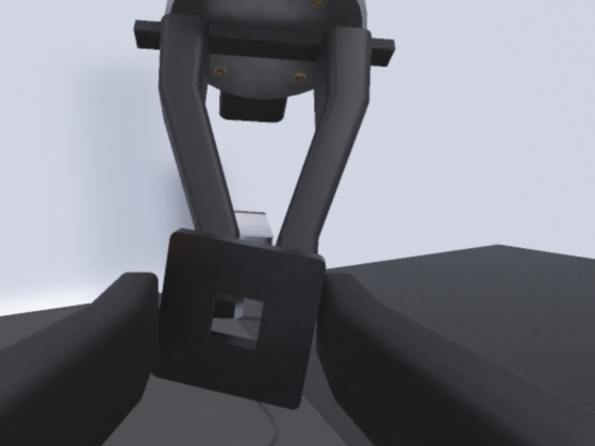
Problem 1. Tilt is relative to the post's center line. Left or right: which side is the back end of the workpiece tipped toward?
Left
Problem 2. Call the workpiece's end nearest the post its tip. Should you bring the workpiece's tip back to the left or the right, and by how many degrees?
The left, 9.1°
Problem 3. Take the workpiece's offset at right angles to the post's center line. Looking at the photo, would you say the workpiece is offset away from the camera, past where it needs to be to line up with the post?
No
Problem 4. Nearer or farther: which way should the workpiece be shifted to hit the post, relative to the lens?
Farther
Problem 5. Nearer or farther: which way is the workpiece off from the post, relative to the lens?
Nearer
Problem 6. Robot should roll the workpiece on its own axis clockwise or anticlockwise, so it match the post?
anticlockwise
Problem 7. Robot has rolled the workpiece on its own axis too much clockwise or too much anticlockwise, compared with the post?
clockwise
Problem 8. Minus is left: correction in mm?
4.9 mm
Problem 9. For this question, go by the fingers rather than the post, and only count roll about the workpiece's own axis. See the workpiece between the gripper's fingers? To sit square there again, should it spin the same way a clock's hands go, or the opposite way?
It should spin the opposite way to a clock's hands, by 8.5°.
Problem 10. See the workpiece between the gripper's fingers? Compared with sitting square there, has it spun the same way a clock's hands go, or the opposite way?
It has spun the same way as a clock's hands, by 8.5°.
